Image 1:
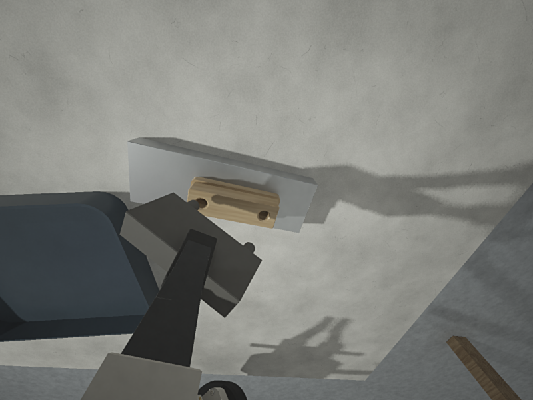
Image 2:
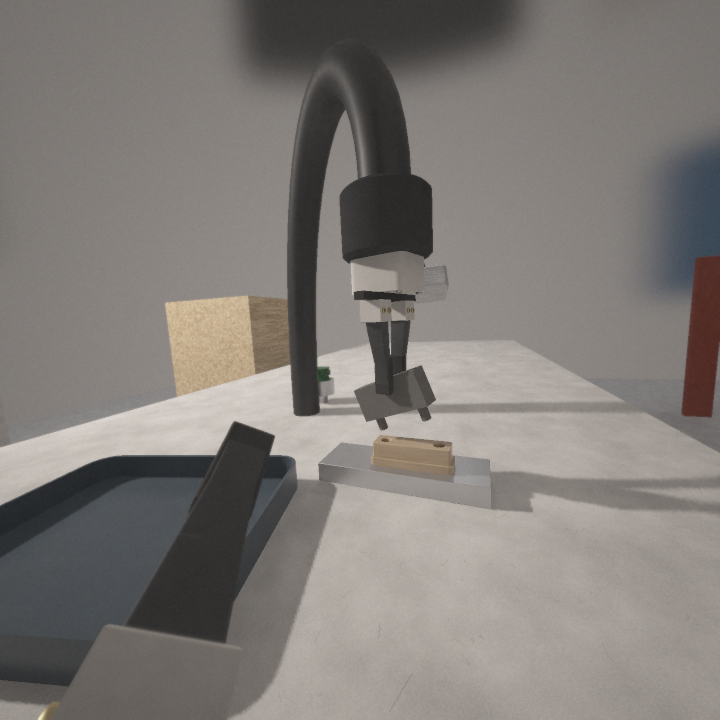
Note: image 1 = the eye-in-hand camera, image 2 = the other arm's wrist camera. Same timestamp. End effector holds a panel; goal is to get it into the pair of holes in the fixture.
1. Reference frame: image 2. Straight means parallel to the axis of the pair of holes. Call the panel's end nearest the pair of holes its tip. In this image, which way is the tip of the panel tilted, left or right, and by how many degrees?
Right, 20.6 degrees
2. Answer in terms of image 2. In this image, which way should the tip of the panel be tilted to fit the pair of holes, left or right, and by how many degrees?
Left, 20.6 degrees
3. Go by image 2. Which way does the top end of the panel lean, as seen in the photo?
Left
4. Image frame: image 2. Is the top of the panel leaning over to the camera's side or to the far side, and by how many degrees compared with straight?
To the far side, 6.3 degrees.
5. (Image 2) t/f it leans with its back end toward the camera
false
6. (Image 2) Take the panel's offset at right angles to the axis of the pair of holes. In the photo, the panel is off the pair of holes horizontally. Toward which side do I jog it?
The right side
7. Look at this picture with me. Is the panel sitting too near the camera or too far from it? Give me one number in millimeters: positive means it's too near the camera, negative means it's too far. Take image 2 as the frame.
+2.3 mm
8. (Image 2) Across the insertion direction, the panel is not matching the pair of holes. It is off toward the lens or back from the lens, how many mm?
Toward the lens, 2.3 mm.
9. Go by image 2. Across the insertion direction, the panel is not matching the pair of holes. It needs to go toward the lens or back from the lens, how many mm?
Back from the lens, 2.3 mm.
